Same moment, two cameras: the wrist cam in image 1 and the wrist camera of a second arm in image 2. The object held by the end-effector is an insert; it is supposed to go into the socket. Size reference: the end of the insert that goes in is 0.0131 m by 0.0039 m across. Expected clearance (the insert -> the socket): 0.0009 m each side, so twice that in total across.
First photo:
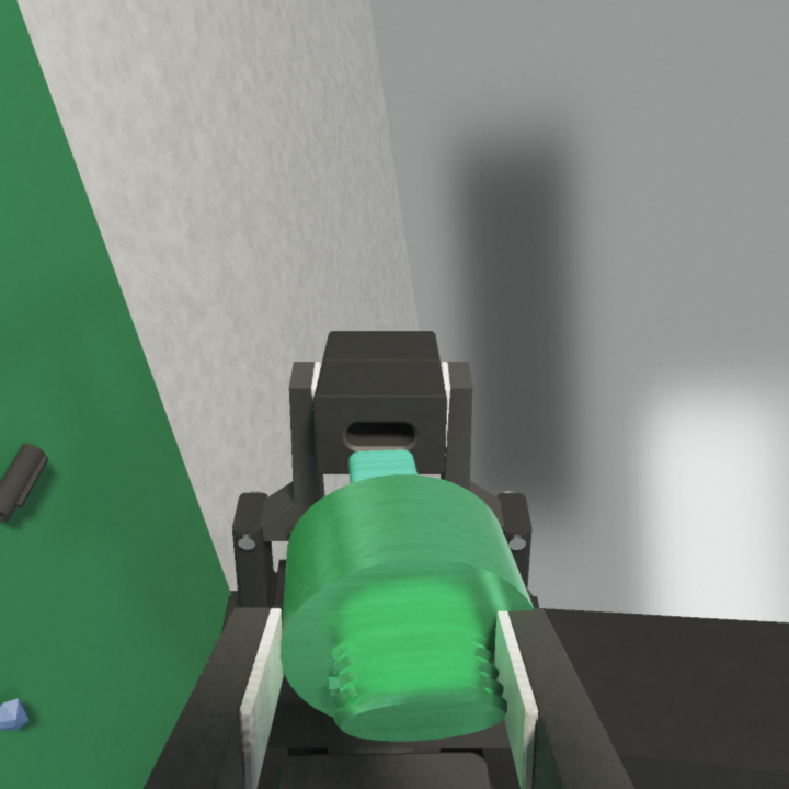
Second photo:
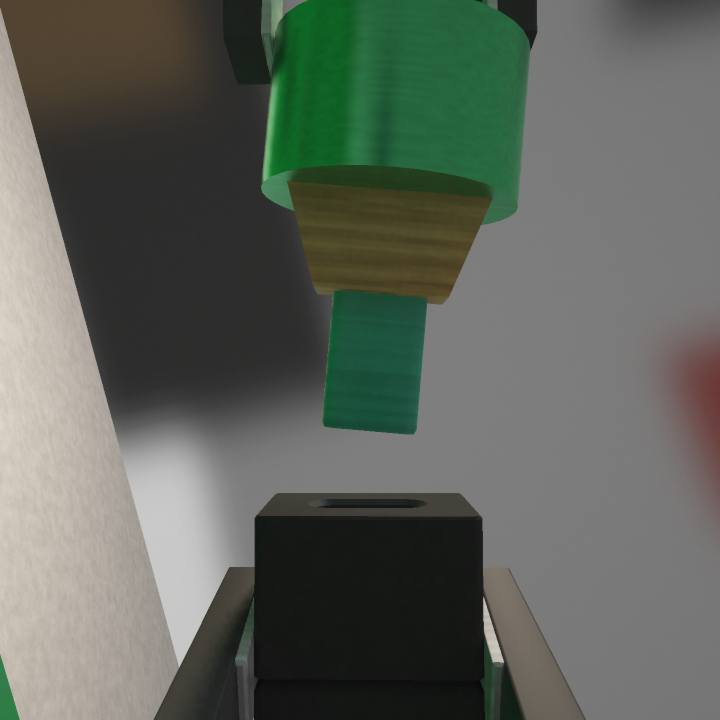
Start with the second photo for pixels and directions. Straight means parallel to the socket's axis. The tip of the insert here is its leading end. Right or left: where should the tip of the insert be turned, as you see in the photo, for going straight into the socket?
right
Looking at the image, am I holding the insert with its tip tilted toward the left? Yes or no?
Yes
